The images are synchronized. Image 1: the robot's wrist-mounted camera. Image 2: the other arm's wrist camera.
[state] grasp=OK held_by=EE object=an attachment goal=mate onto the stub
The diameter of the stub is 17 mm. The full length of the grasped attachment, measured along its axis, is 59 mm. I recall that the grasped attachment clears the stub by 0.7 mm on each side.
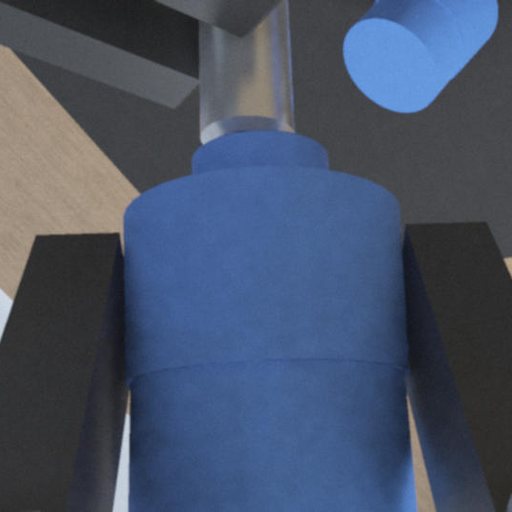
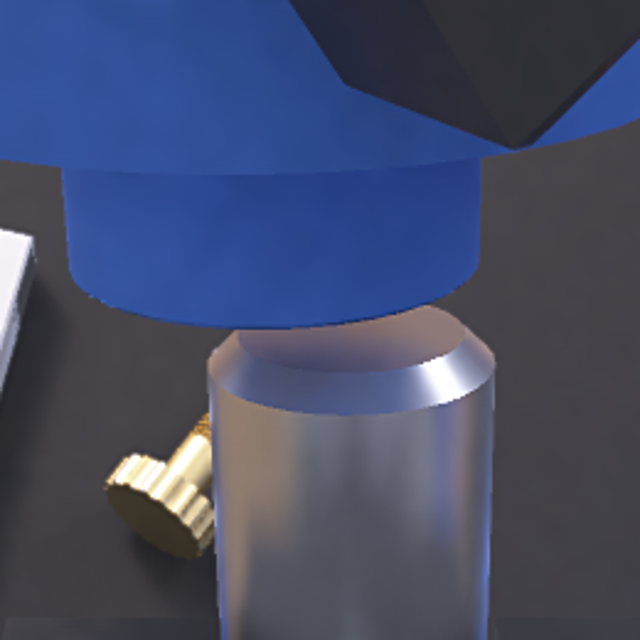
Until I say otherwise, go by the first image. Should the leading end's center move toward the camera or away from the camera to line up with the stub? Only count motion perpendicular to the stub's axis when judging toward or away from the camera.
away

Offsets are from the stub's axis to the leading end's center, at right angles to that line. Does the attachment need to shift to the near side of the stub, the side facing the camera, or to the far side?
far

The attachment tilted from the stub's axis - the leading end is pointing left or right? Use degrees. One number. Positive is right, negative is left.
0.0
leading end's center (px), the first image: (259, 159)
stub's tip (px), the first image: (248, 146)
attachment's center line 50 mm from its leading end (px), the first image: (270, 457)
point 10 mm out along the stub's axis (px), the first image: (249, 198)
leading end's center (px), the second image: (274, 262)
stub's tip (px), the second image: (350, 332)
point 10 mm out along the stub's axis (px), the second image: (349, 162)
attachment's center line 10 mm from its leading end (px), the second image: (269, 86)
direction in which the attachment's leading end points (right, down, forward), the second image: [0.02, 0.87, 0.49]
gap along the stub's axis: 4.3 mm
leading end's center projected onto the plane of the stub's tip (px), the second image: (276, 334)
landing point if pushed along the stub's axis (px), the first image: (259, 136)
